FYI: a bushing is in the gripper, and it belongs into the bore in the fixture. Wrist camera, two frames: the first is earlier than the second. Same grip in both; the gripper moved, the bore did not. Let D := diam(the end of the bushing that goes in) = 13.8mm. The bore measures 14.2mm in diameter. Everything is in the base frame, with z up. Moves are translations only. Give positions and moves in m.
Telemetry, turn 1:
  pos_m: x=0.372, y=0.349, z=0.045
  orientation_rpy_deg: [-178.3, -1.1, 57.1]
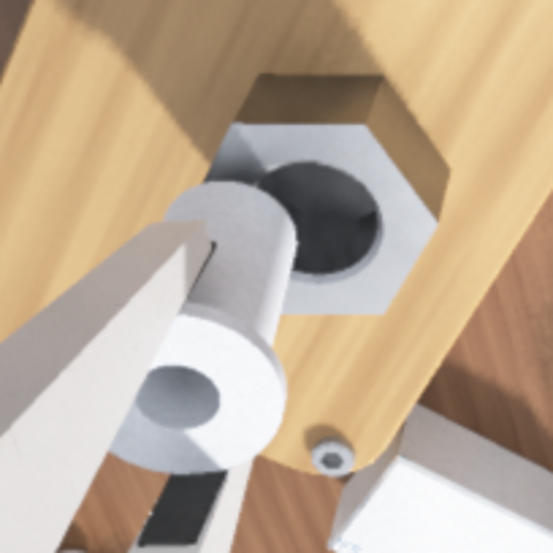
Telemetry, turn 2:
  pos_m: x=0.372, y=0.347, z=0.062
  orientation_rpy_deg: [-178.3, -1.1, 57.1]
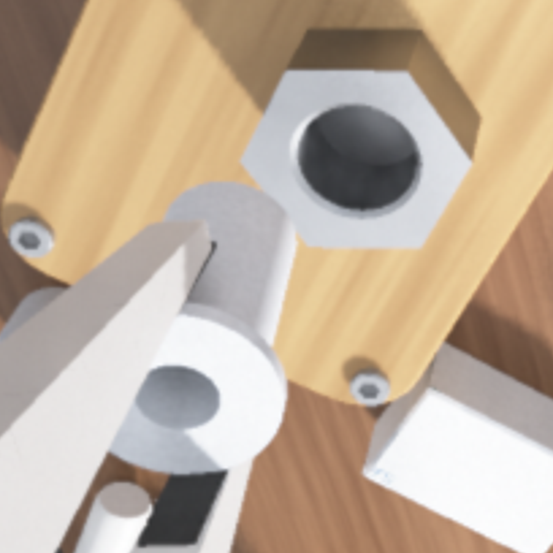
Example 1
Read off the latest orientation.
[-178.3, -1.1, 57.1]
